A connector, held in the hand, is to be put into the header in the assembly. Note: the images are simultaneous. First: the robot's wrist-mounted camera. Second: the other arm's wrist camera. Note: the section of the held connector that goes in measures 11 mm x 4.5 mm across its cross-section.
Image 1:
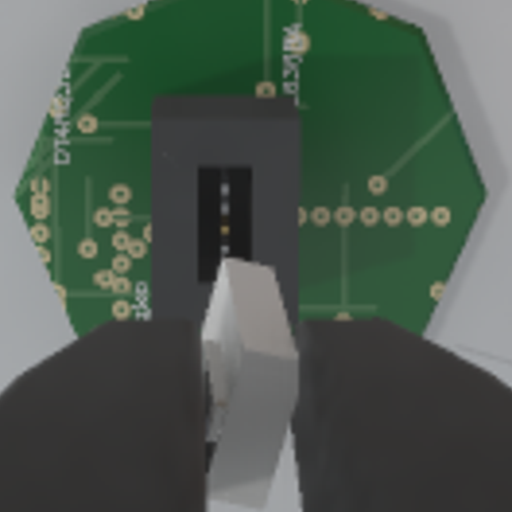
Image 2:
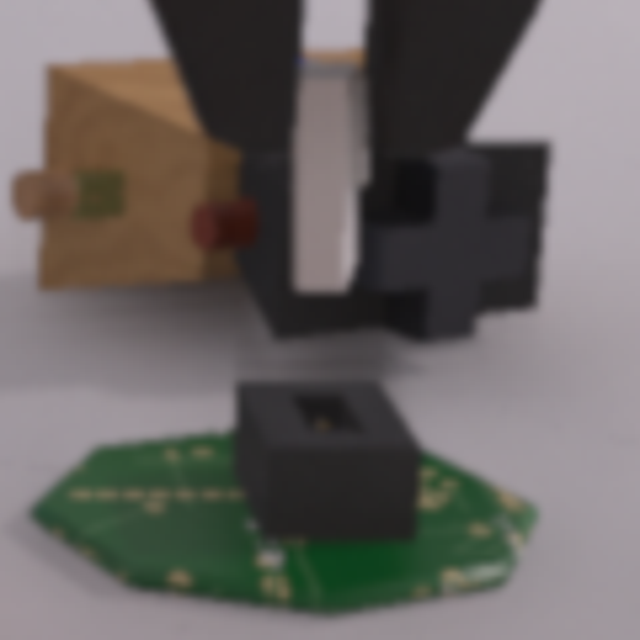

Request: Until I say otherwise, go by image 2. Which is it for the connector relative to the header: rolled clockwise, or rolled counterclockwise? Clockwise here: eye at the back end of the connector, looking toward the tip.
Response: clockwise
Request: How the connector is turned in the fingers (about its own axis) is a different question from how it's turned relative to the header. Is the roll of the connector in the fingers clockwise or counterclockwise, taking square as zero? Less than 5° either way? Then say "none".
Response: clockwise
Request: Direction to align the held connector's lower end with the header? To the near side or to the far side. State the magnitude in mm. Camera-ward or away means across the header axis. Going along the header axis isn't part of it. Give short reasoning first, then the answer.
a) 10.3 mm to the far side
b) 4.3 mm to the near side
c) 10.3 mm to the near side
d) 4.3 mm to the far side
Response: Image 2: tip at [325, 278], header at [327, 413]
Image 1: tip at [231, 317], header at [225, 224]
Let g be the gap along the axis, d the offset away from image 2's camera, and s the offset to the right in image 2
s ≈ -1.0 mm
In image 2 it looks 12.7 mm out along the axis: 0.96 g + 0.29 d = 12.7
In image 1 it looks 8.1 mm out along the axis: 0.33 g + 0.91 d - 0.26 s = 8.1
Solving: g = 11.9 mm, d = 4.3 mm
Answer: b
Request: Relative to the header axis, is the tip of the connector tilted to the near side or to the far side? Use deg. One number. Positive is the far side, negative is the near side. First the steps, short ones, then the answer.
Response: If it were straight, the connector would be seen about 76° from end-on
It's seen about 77° from end-on
Its back end leans 77 - 76 = 1° to the far side, so its tip points to the near side
Answer: -1
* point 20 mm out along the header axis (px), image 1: [232, 306]
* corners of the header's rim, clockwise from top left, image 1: [198, 165], [252, 165], [252, 282], [198, 283]
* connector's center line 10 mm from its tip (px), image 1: [242, 370]
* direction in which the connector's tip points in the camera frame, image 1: [-0.07, -0.20, 0.98]
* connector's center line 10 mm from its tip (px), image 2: [326, 173]
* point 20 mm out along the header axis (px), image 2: [341, 205]
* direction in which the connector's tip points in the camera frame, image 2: [-0.01, 0.98, 0.22]
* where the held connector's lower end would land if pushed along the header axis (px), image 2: [317, 399]
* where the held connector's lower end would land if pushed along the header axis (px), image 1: [227, 268]
